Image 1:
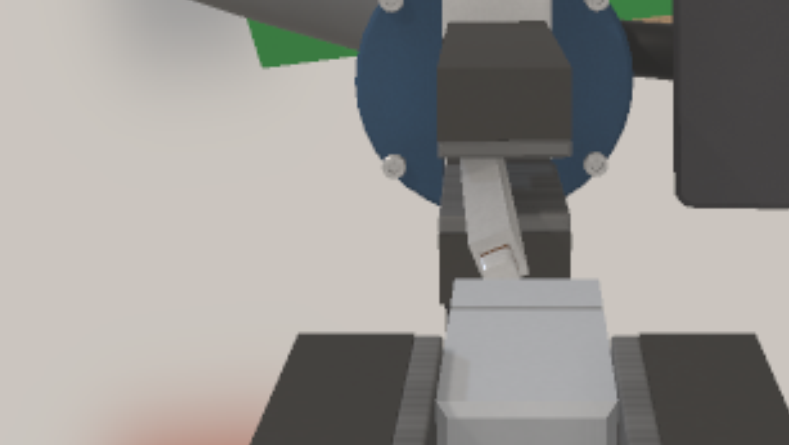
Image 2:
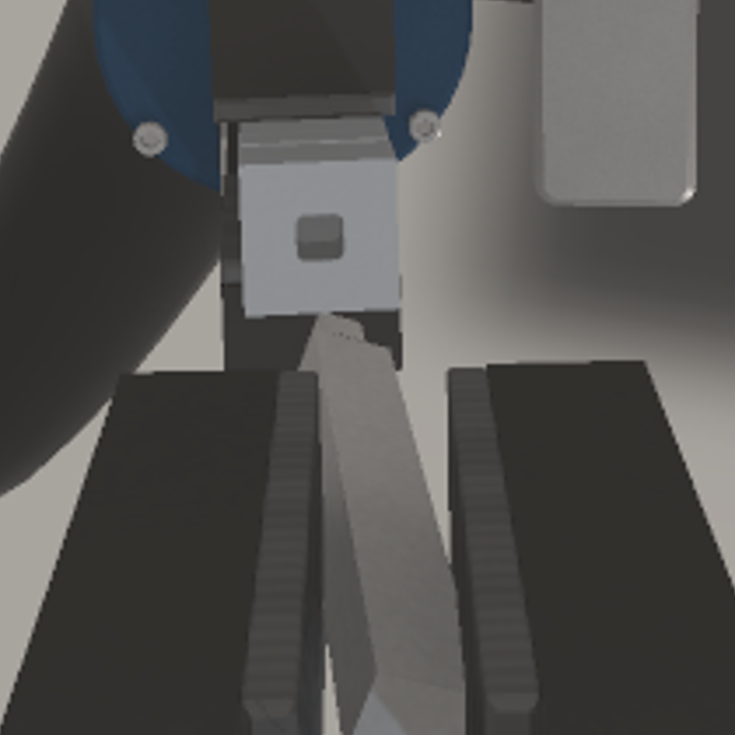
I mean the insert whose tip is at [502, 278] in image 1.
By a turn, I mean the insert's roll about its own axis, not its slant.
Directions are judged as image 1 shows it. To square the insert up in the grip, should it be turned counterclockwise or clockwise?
Clockwise
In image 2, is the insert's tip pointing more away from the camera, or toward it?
Away
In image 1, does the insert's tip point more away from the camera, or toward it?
Toward
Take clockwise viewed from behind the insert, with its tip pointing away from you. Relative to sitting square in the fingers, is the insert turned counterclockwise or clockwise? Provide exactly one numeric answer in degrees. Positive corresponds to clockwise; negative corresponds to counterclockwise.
21
